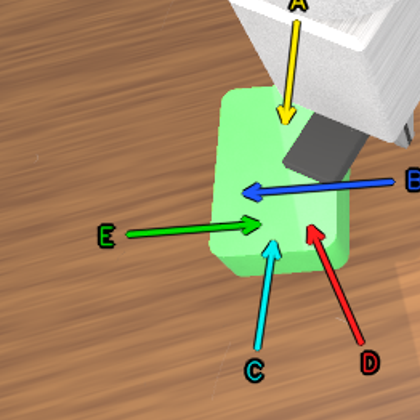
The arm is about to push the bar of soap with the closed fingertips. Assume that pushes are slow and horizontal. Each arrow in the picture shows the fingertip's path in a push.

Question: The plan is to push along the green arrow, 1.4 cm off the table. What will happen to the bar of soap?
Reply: It slides, and turns counterclockwise by about 20° (seen from above).
